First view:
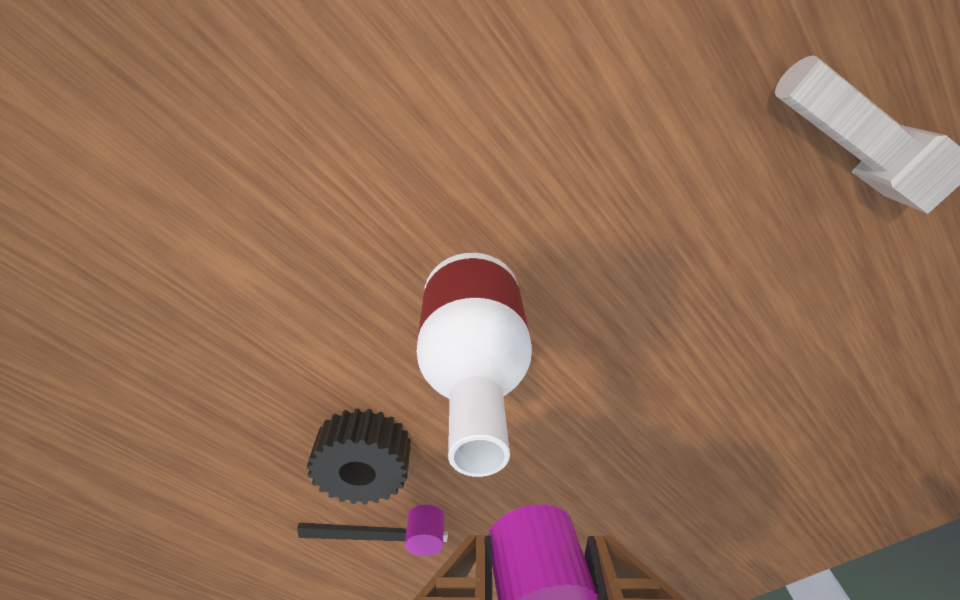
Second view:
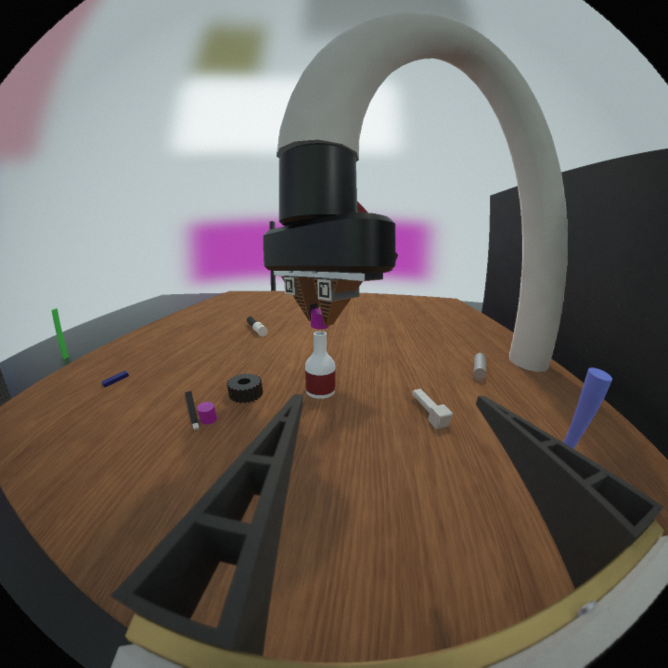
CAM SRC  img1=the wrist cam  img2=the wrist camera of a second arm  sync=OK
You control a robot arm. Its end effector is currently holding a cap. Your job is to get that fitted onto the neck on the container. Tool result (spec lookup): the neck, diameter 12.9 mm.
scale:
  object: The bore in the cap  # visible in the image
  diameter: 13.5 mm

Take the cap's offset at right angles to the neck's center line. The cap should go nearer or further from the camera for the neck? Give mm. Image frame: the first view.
Nearer, 9.1 mm.
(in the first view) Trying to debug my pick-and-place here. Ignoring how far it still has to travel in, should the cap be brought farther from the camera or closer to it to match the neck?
Closer
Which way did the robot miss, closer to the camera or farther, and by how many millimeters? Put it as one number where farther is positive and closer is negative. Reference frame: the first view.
+9.1 mm
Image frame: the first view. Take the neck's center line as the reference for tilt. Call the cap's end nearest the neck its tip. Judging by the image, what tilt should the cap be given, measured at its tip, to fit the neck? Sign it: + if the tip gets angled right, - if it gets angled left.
6°
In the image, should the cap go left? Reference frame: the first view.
Yes
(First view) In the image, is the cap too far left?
No
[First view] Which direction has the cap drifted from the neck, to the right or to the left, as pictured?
It has drifted to the right.
